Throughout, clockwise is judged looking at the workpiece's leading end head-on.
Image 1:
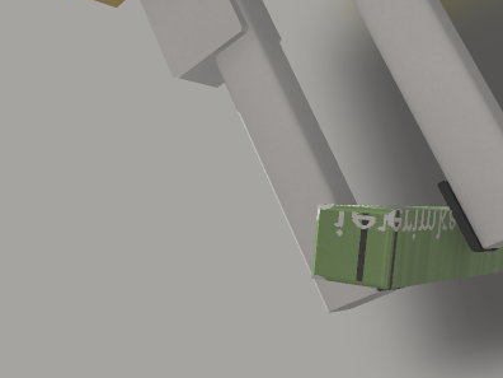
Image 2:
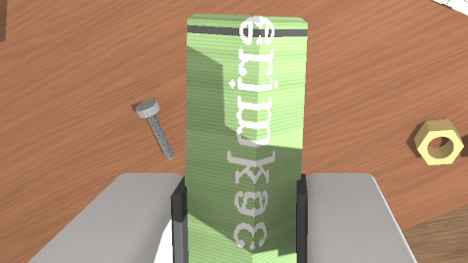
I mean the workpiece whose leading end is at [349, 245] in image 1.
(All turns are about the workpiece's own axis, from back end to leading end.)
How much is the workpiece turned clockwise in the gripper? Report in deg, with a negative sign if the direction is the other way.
31
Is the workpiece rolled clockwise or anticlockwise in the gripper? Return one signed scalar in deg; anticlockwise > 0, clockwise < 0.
-31
